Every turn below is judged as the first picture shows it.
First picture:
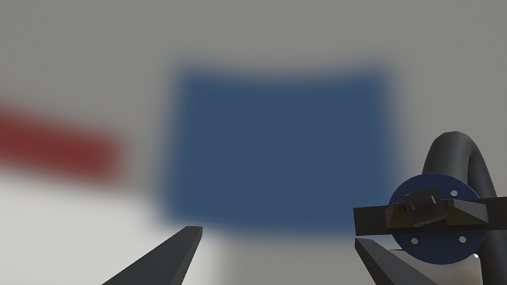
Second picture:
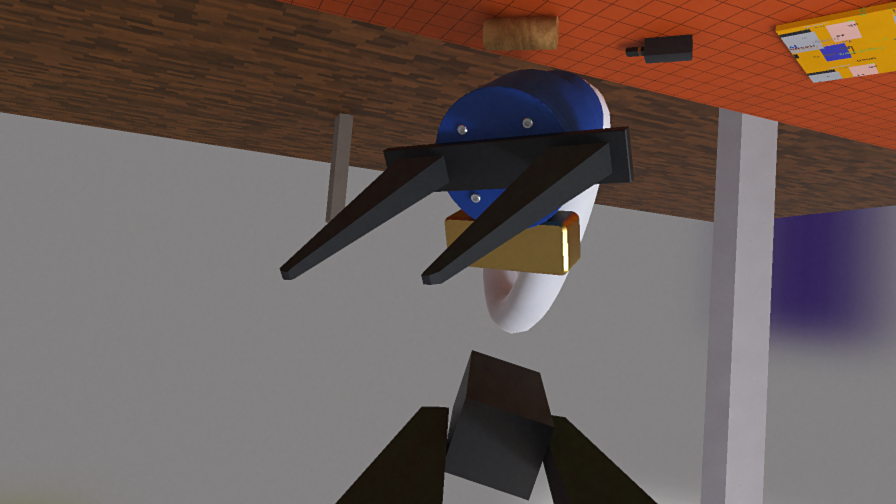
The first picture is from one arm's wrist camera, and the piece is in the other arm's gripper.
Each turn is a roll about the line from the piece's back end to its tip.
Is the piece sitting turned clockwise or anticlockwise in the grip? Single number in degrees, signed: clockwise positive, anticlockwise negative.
-13.9
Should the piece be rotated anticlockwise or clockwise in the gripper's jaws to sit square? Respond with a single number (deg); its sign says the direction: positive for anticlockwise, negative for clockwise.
-13.9
